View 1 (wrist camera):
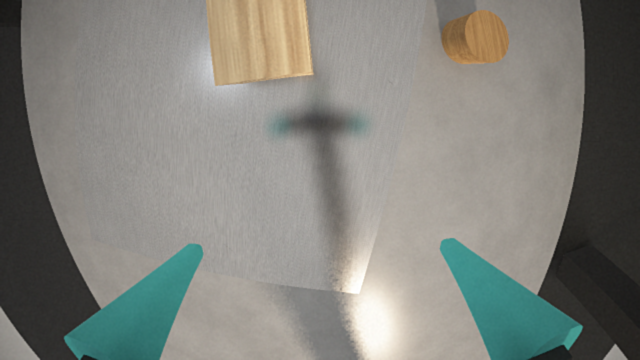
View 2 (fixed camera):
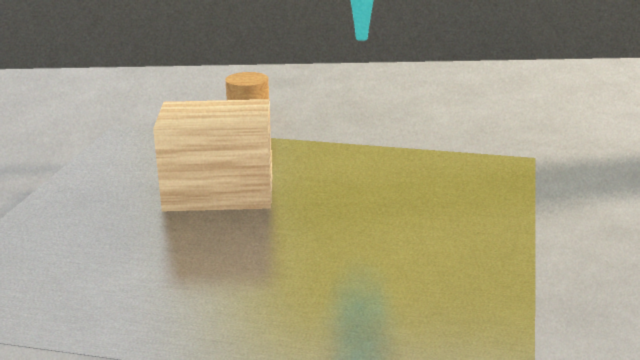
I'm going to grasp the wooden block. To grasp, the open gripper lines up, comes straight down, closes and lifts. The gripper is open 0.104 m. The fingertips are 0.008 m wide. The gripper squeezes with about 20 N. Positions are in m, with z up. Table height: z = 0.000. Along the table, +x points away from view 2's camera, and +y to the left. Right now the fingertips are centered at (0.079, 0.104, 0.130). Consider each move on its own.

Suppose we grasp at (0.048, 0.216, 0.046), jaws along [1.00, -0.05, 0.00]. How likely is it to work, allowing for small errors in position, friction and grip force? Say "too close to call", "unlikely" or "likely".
likely

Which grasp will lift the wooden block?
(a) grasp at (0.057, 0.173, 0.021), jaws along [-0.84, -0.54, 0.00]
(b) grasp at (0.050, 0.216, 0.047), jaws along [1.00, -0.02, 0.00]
(b)

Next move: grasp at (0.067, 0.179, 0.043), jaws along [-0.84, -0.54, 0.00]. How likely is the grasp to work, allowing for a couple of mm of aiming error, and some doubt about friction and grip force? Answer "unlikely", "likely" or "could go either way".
unlikely
